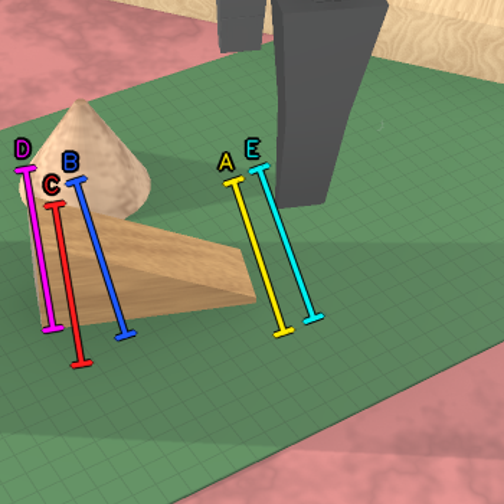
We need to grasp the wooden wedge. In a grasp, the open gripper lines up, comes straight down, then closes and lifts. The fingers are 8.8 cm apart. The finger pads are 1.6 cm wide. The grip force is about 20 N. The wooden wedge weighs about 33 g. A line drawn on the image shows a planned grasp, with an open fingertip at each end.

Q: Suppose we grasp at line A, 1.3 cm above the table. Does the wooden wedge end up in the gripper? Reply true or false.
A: false
